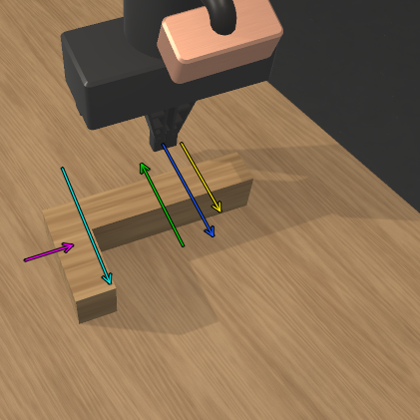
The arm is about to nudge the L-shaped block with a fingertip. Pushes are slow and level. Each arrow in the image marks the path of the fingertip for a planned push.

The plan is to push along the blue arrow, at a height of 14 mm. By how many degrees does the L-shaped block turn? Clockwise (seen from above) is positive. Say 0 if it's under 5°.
35
